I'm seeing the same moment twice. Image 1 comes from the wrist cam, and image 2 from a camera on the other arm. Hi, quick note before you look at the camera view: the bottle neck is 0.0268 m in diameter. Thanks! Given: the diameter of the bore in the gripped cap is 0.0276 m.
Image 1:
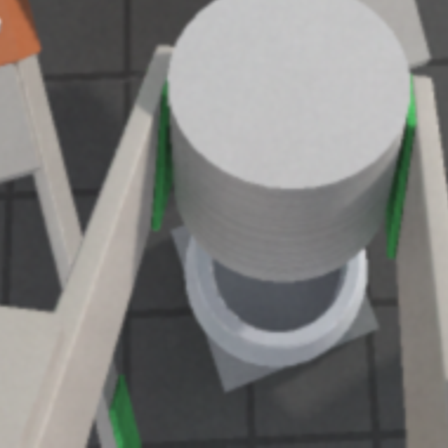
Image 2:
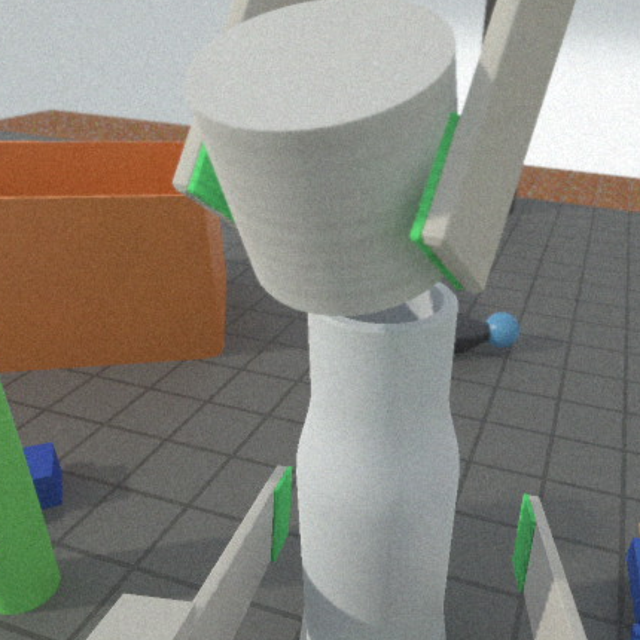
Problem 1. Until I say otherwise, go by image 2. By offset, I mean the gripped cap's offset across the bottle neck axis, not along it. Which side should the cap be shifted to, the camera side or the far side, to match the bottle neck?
The far side, 9.8 mm.

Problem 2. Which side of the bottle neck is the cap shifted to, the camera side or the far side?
The camera side, 9.8 mm.

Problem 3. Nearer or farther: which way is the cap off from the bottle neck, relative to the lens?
Nearer

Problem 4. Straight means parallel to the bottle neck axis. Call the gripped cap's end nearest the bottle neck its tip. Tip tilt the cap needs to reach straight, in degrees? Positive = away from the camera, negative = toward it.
-20°

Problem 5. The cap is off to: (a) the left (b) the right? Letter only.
a

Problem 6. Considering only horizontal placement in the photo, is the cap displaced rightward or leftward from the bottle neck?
It's displaced leftward.

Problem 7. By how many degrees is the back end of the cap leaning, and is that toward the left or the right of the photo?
9°, toward the left.
